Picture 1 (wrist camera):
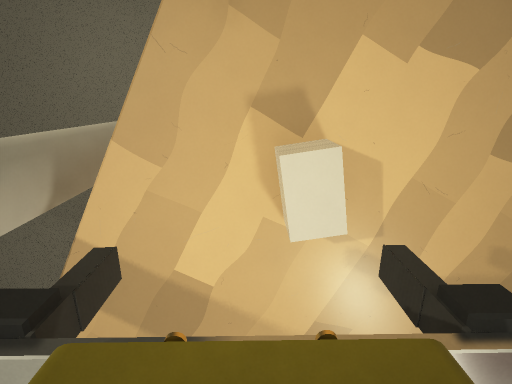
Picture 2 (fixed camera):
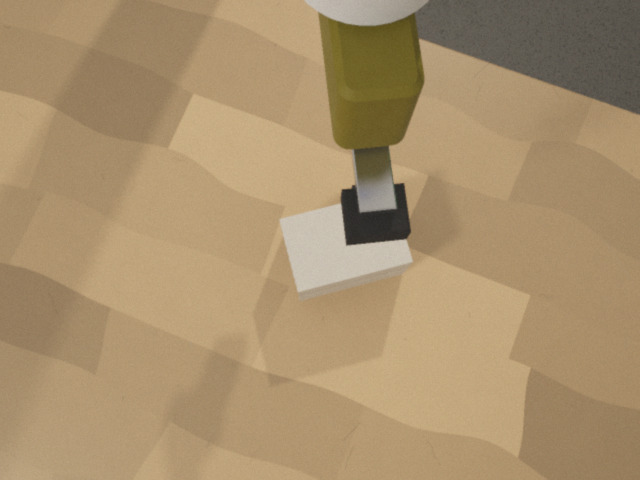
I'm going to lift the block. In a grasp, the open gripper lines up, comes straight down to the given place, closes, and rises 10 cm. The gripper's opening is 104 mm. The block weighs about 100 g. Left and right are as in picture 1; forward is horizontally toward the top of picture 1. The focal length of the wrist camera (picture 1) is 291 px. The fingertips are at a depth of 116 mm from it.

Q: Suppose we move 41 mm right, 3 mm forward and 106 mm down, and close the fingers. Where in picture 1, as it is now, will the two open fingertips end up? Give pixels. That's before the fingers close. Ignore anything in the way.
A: (235, 183) and (374, 183)

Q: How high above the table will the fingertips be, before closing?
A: 26 mm

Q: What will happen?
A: It's held firmly, and lifts cleanly.

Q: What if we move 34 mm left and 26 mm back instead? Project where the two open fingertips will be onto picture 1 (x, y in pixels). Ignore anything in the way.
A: (47, 317) and (294, 314)

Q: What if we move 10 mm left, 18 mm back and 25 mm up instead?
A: (66, 349) and (376, 345)
